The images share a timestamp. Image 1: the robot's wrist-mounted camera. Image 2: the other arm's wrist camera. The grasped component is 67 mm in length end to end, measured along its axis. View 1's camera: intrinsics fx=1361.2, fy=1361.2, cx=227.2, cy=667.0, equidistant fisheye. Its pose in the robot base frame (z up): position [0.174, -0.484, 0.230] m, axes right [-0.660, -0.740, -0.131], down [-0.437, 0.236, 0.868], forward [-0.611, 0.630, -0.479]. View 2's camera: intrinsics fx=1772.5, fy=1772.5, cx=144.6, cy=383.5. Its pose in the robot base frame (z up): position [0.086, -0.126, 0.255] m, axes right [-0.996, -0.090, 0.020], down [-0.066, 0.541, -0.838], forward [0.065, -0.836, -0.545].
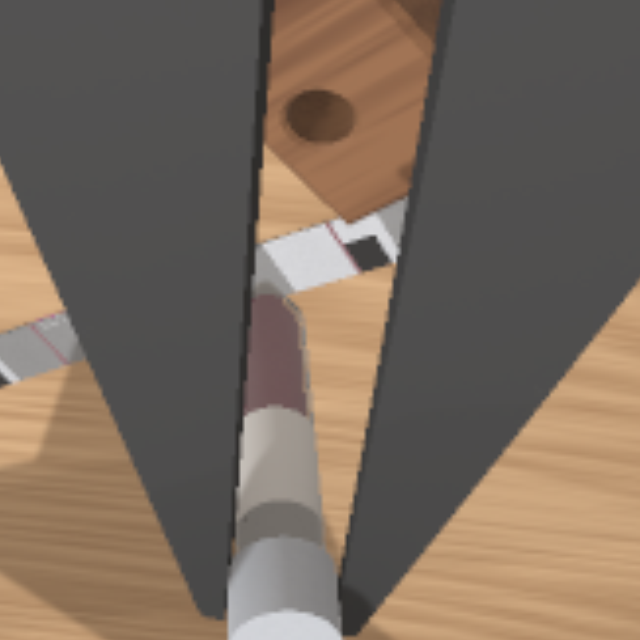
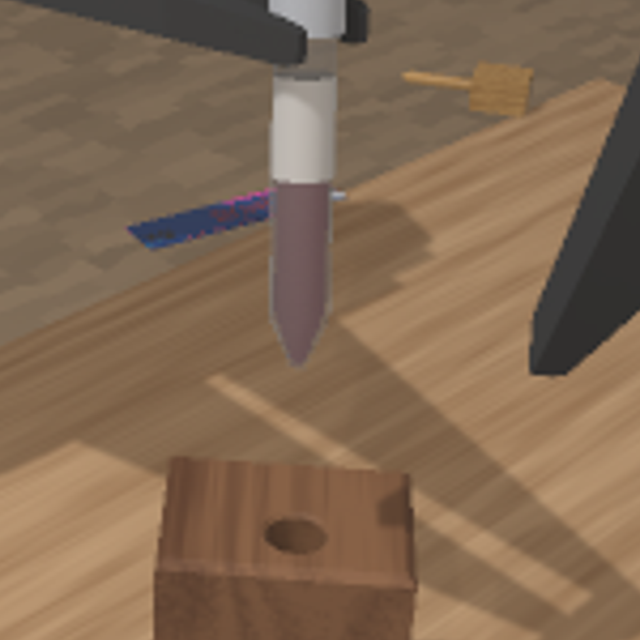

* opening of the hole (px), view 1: (320, 120)
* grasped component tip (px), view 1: (265, 287)
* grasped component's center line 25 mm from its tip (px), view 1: (271, 397)
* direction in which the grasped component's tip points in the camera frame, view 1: [-0.01, -0.77, 0.64]
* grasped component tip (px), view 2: (297, 366)
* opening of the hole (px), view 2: (296, 532)
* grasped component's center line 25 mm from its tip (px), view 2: (301, 224)
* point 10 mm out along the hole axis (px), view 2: (299, 488)
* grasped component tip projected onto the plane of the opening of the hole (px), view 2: (283, 545)
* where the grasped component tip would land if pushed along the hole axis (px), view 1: (292, 122)
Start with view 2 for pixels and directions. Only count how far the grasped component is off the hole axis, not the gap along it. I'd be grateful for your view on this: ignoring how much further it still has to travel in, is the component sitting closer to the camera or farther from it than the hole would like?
closer
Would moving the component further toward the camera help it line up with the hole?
No
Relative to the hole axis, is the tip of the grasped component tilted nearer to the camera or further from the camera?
nearer
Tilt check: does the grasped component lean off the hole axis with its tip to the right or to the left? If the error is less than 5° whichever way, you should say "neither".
neither
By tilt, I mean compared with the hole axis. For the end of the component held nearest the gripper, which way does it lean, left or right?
left
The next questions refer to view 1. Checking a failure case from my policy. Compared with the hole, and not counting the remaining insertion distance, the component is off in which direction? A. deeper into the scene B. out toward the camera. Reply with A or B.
A
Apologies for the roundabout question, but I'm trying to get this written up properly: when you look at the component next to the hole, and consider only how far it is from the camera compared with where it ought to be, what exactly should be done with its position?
Move it closer to the camera
